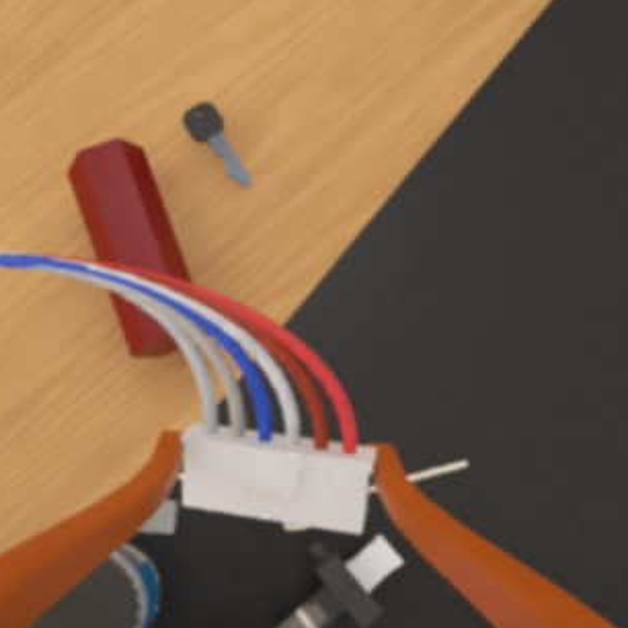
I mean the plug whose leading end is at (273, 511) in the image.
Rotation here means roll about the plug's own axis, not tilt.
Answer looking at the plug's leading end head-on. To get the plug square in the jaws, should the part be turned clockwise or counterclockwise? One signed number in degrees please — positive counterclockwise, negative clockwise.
-12.5
